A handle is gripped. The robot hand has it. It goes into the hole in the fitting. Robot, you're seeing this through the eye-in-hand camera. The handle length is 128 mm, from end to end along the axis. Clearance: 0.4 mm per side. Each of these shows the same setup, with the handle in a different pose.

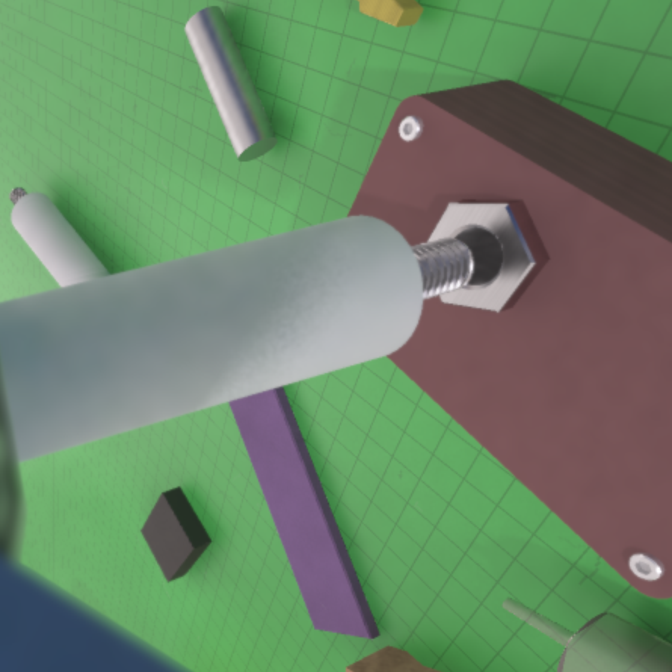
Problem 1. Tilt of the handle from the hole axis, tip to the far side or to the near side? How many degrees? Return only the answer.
0°

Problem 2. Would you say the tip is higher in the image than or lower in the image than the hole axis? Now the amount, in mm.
lower, 0.1 mm
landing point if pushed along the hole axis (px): (472, 258)
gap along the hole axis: 5.7 mm

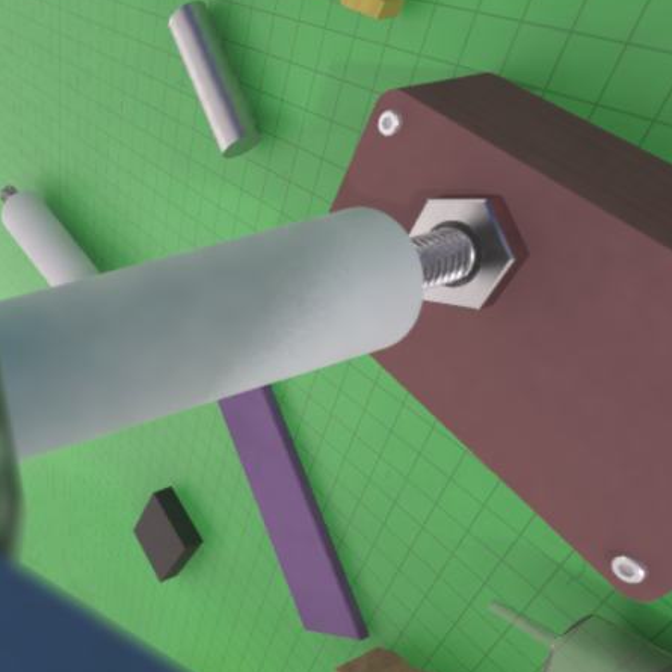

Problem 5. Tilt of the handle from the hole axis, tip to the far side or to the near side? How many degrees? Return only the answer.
0°

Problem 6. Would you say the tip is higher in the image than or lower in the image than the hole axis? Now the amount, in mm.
0.0 mm
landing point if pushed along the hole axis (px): (451, 254)
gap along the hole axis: 0.1 mm
